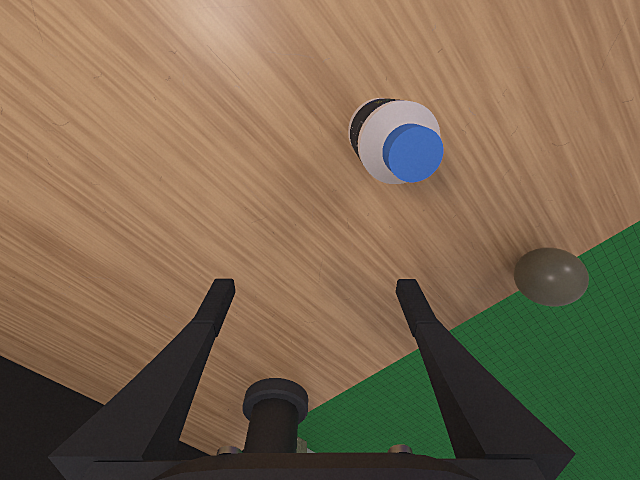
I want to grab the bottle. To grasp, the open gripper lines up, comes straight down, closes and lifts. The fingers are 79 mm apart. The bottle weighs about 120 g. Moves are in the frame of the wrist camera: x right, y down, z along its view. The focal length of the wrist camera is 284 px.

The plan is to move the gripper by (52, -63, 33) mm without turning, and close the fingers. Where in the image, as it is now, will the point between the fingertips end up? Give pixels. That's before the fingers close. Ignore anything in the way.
(401, 173)

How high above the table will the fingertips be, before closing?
84 mm

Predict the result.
It slips out of the fingers as they lift.

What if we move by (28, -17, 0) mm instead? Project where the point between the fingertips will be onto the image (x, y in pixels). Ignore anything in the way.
(373, 252)

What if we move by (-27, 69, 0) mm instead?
(260, 427)

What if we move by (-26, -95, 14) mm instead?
(268, 104)

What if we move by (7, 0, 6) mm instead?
(330, 283)
